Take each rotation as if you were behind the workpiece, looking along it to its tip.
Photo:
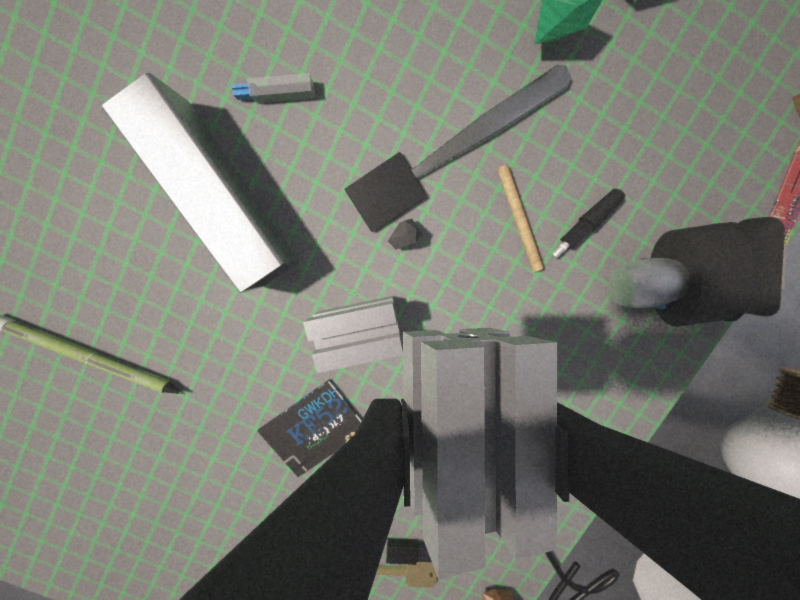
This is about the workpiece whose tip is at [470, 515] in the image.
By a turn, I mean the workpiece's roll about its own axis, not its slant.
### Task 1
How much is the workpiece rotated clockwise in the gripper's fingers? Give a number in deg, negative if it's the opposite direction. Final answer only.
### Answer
-12
